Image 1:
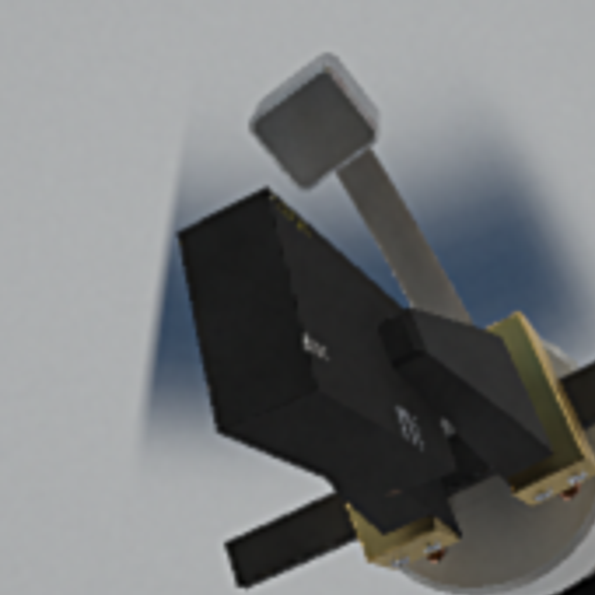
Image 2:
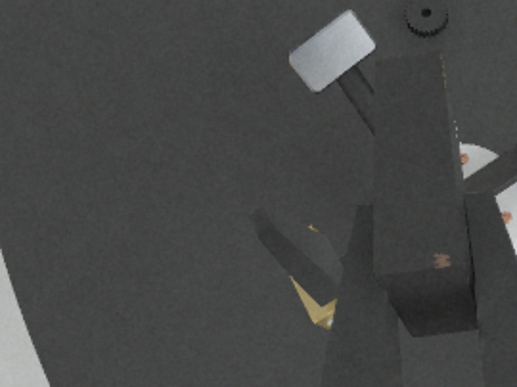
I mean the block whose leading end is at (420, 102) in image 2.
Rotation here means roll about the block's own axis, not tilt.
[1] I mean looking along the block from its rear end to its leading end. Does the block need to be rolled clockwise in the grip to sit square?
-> Yes

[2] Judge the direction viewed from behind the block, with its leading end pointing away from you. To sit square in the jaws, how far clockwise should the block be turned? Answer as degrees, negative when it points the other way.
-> +5
